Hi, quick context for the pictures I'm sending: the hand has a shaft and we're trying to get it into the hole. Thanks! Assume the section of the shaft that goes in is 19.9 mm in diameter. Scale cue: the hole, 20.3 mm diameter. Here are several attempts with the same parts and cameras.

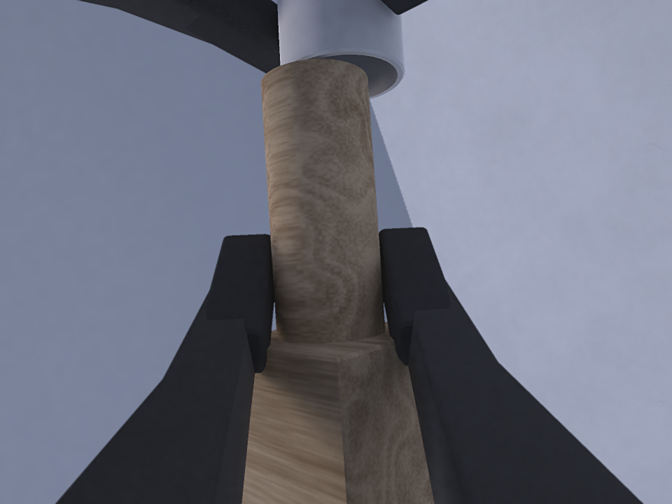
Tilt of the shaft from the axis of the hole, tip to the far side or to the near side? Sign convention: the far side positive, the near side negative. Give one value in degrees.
-1
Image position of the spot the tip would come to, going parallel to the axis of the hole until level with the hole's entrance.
(314, 82)

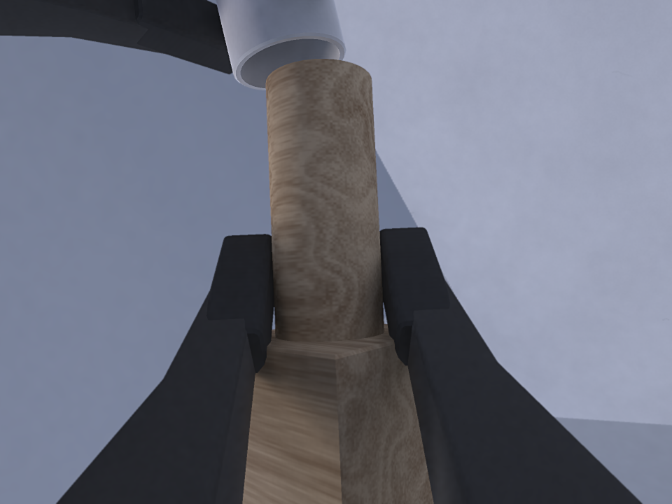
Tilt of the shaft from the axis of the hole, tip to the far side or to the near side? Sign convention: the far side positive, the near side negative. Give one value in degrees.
3
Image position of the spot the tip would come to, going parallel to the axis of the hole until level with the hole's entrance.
(310, 47)

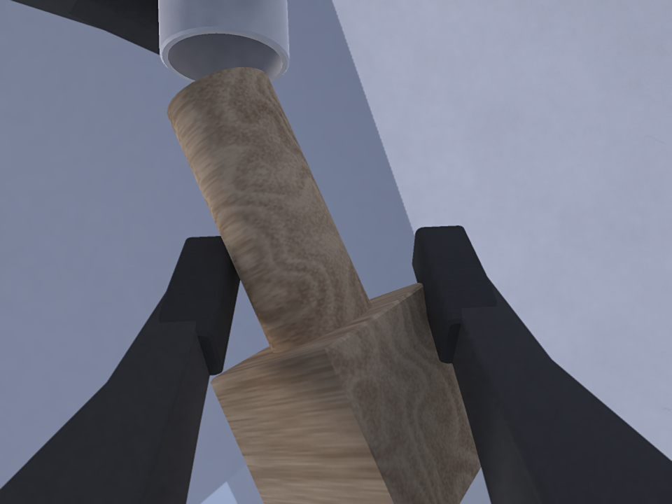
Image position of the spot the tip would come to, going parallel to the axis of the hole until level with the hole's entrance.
(218, 66)

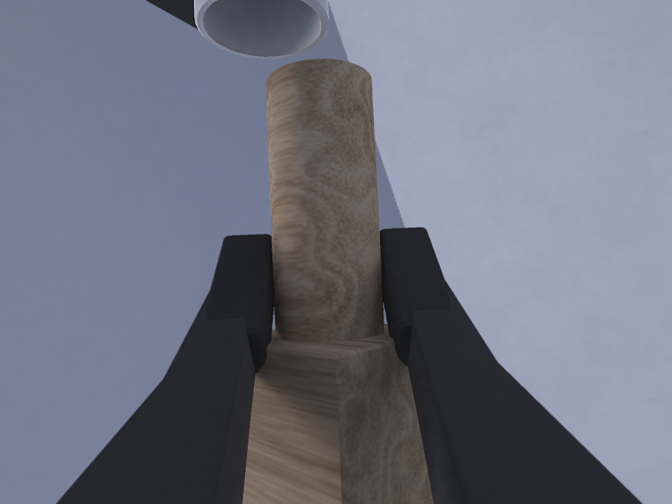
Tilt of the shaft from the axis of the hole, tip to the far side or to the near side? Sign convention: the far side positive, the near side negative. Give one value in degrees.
0
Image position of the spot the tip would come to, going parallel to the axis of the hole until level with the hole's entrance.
(317, 43)

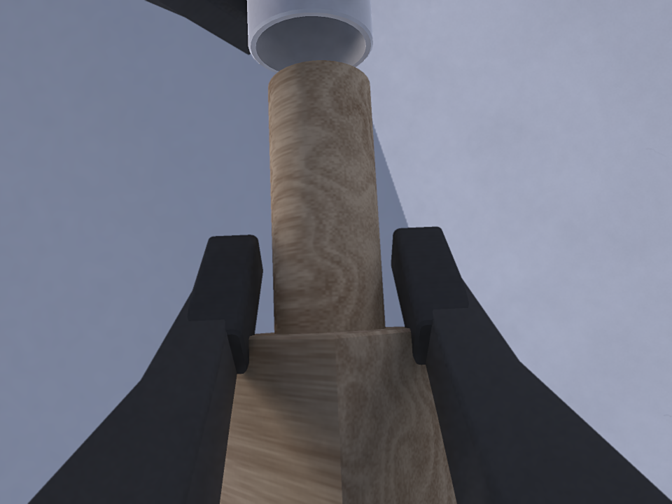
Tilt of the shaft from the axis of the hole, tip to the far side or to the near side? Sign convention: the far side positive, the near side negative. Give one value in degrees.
4
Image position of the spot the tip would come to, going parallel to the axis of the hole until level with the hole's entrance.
(318, 62)

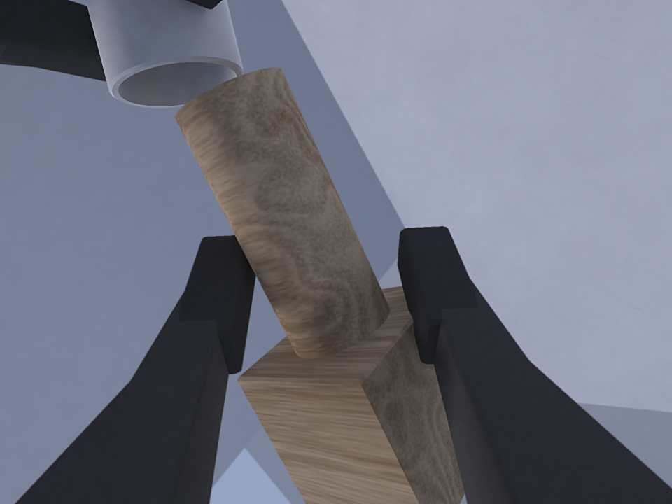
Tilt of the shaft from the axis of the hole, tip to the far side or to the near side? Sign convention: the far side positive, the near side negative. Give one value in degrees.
-5
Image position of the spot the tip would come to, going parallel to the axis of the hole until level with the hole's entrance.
(223, 68)

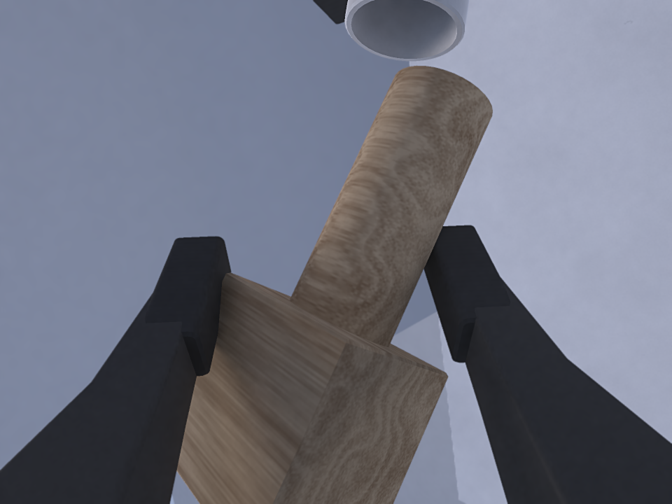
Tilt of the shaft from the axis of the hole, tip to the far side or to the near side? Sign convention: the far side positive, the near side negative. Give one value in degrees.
3
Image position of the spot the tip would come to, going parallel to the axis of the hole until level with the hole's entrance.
(450, 38)

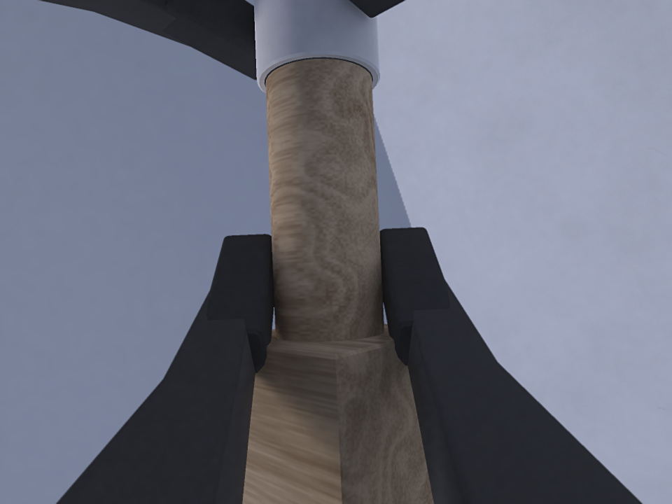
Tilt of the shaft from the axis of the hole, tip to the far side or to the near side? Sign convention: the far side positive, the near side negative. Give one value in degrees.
0
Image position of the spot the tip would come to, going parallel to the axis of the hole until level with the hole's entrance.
(319, 83)
